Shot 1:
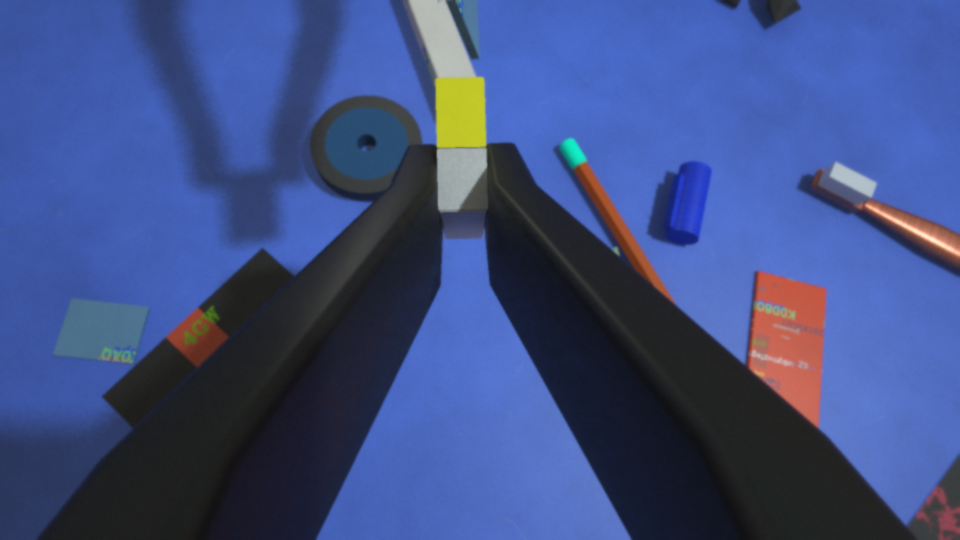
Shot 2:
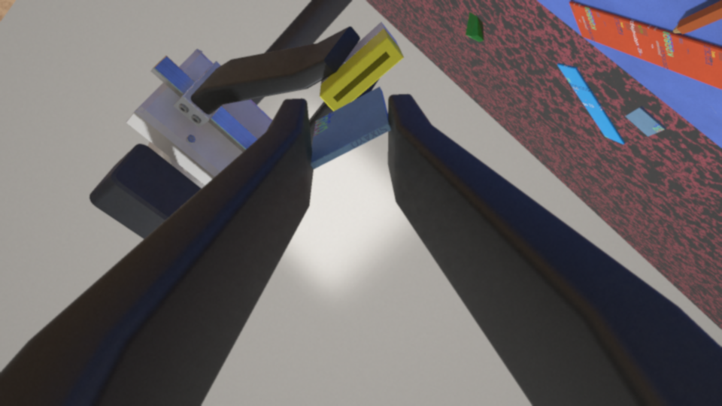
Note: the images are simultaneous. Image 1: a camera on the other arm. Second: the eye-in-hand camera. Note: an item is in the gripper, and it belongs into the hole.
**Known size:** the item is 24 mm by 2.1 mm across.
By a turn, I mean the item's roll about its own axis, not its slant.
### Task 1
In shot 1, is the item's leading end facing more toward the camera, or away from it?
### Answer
toward
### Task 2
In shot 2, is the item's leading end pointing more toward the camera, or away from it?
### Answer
away
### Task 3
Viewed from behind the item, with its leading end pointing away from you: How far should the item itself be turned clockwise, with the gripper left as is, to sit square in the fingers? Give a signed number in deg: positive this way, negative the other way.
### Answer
27
